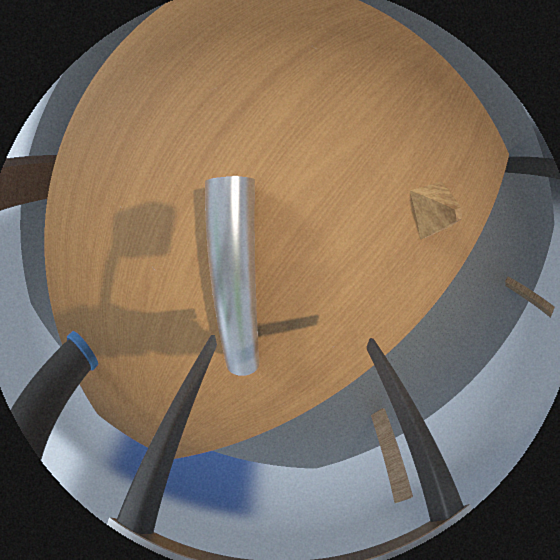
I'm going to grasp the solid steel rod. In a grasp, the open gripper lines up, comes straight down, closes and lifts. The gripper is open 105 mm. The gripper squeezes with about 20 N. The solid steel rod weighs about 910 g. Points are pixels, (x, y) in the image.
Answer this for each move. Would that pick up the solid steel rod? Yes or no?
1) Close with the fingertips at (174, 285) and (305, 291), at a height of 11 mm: Yes
